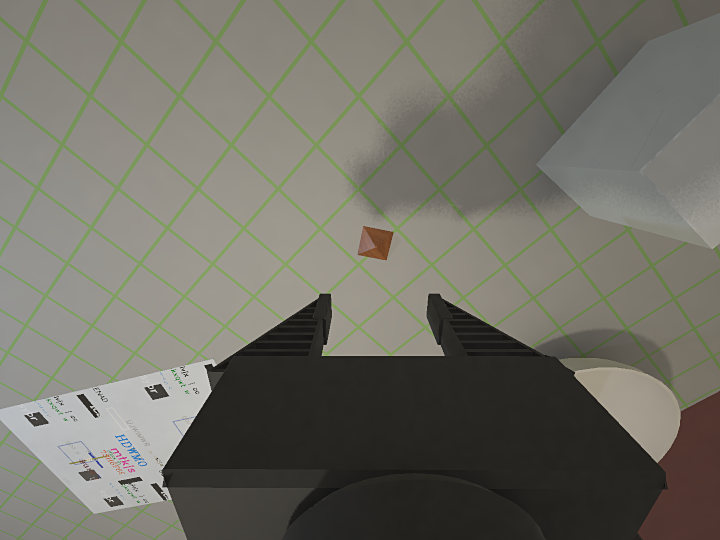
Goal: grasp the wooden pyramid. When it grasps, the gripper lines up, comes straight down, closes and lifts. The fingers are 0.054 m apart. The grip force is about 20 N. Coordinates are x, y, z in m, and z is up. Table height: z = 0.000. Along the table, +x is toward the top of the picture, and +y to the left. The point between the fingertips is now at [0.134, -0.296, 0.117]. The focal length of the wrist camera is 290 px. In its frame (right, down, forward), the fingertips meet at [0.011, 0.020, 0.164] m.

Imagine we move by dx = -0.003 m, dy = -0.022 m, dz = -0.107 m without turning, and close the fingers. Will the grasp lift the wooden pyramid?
No.

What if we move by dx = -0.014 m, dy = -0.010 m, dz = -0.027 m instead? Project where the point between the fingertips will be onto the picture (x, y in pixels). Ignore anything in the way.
[390, 304]

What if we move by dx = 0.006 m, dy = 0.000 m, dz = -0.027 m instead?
[377, 277]

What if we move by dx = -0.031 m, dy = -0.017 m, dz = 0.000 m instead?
[406, 350]

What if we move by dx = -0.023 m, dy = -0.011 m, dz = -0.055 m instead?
[388, 297]

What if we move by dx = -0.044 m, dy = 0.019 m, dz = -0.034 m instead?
[349, 335]

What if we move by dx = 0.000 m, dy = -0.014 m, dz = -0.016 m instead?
[401, 292]

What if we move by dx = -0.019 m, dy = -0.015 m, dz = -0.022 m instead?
[399, 314]

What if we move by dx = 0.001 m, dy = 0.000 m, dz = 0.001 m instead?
[379, 305]
